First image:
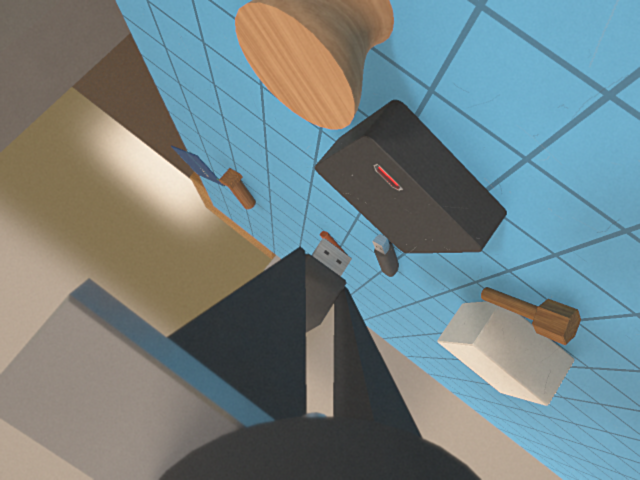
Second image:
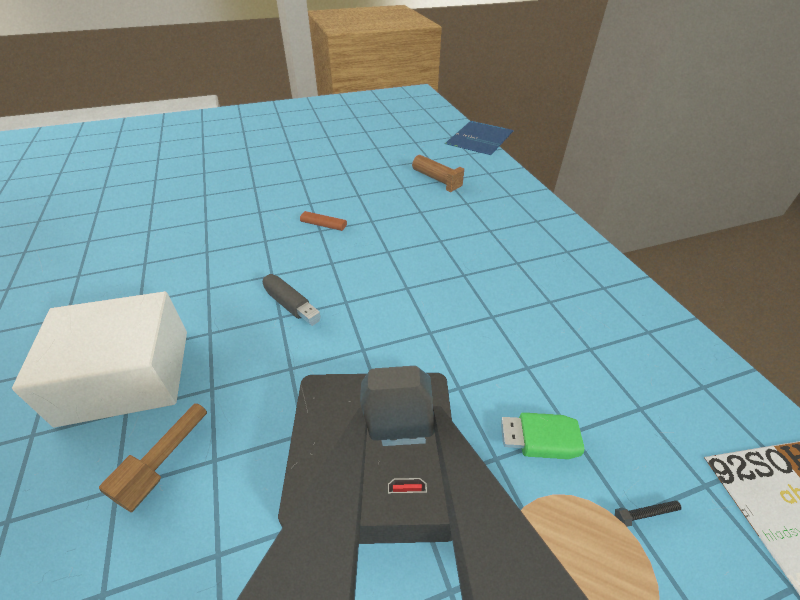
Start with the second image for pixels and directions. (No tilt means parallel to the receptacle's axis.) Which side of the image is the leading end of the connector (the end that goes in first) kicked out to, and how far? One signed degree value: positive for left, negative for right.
-5°
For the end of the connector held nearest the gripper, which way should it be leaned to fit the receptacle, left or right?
right
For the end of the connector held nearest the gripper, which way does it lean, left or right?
left
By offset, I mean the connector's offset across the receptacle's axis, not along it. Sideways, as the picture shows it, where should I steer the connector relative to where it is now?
Further right
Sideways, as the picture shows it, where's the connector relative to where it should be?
Too far left
